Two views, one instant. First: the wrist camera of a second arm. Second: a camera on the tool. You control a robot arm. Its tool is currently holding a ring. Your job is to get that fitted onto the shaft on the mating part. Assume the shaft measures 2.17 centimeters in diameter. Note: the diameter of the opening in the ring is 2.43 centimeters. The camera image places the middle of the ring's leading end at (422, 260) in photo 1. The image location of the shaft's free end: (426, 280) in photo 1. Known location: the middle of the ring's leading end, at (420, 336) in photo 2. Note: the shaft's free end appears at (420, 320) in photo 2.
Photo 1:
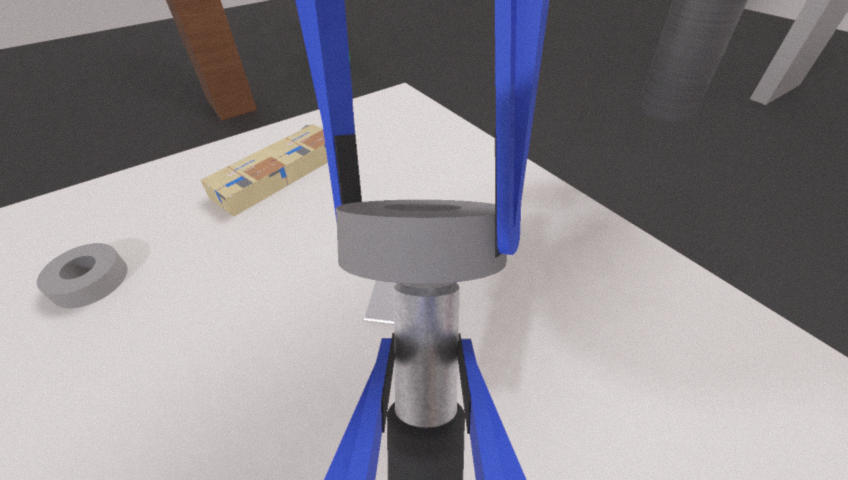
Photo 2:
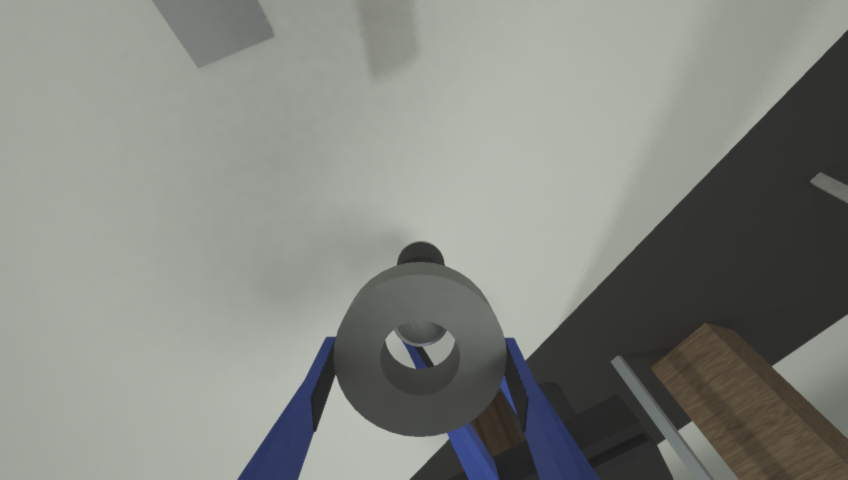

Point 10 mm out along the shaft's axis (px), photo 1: (426, 250)
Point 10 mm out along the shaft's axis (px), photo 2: (420, 331)
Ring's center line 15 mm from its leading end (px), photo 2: (420, 355)
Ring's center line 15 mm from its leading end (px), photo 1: (422, 213)
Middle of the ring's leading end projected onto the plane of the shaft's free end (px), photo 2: (420, 328)
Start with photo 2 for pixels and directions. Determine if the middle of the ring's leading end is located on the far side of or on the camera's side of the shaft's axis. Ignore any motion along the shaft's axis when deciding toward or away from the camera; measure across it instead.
Far side
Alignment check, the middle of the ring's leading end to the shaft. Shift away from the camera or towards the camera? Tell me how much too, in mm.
Towards, 3 mm
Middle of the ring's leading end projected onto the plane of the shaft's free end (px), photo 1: (422, 282)
